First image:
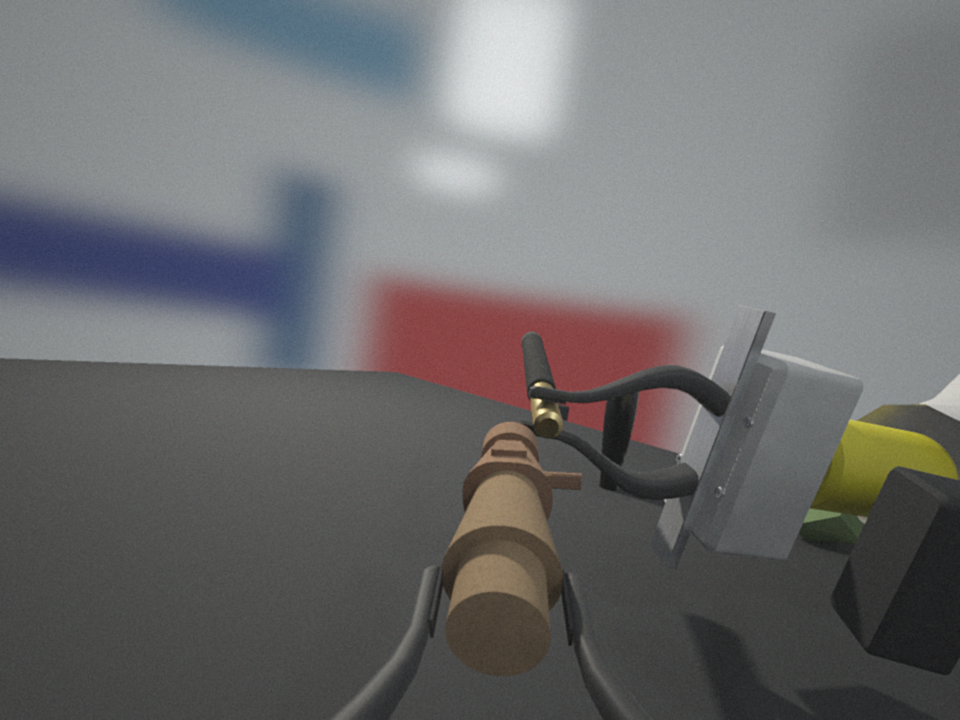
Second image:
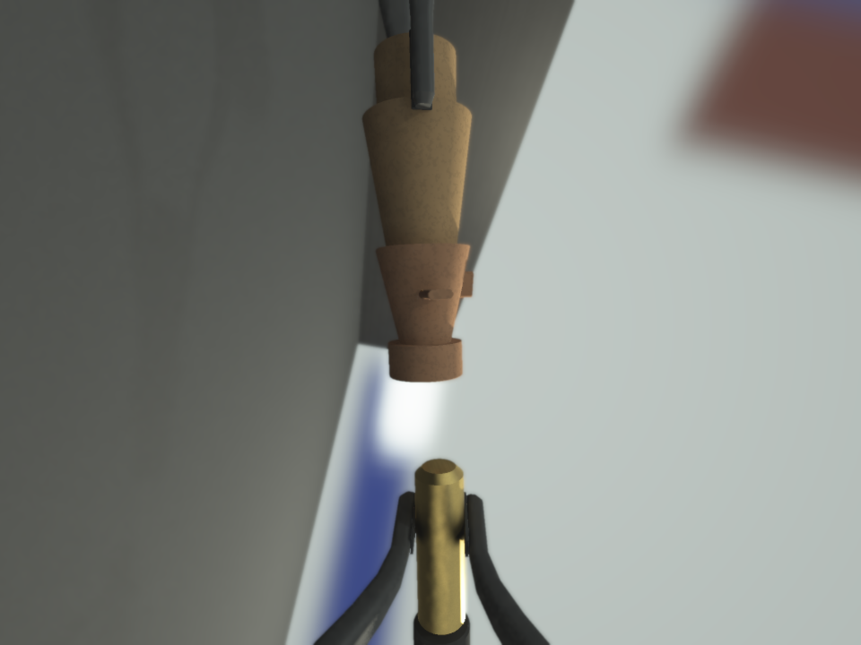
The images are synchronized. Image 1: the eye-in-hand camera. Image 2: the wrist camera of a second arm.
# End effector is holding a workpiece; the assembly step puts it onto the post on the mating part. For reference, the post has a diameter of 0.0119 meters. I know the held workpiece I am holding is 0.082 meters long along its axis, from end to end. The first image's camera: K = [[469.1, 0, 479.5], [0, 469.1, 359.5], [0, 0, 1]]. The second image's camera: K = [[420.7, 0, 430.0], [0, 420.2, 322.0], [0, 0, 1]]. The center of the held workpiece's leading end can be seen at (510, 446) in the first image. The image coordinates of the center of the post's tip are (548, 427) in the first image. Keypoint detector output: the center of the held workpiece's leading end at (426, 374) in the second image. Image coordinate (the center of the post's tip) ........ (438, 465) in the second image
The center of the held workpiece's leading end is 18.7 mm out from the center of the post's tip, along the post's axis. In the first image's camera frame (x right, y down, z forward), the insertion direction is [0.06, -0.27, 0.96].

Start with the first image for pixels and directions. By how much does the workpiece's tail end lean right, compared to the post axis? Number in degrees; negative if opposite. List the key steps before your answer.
Leading end at (510, 446)
50 mm back along its center line: (504, 533)
If it were straight, that would be at (511, 532)
The difference has a component of 6.7 px left
At about 3.81 px/mm, that's 6.7 / 3.81 = 1.8 mm
Its tail end leans asin(1.8 / 50) = 2° that way, so its leading end points right
=> -2

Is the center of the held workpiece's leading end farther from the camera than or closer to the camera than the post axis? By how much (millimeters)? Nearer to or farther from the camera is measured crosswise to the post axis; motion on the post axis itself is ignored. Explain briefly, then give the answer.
The first image: leading end at (510, 446), post at (548, 427)
The second image: leading end at (426, 374), post at (438, 465)
Let g be the gap along the axis, d the offset away from the first image's camera, and s the offset to the right in the first image
s ≈ -15.1 mm
In the first image it looks 4.6 mm out along the axis: 0.41 g + 0.91 d + 0.09 s = 4.6
In the second image it looks 23.3 mm out along the axis: 0.9 g - 0.14 d - 0.41 s = 23.3
Solving: g = 18.7 mm, d = -1.9 mm
=> 1.9 mm closer

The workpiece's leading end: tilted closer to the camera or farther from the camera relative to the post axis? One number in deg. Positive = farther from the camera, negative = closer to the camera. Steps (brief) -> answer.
If it were straight, the workpiece would be seen about 26° from end-on
It's seen about 27° from end-on
Its tail end leans 27 - 26 = 1° farther from the camera, so its leading end points closer to the camera
=> -1
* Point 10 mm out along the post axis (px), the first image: (550, 437)
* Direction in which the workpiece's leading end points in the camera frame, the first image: [0.09, -0.28, 0.96]
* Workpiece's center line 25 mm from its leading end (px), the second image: (422, 282)
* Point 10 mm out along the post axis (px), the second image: (438, 425)
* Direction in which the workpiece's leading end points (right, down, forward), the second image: [0.03, 1.00, 0.08]
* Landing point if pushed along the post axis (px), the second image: (427, 441)
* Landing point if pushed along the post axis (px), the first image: (510, 426)

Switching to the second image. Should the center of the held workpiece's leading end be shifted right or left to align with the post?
Right

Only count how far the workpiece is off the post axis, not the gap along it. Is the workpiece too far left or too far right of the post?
left

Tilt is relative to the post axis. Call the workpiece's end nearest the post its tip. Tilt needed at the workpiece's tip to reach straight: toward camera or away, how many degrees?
Away, 2°

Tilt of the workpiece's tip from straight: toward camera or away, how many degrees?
Toward, 2°
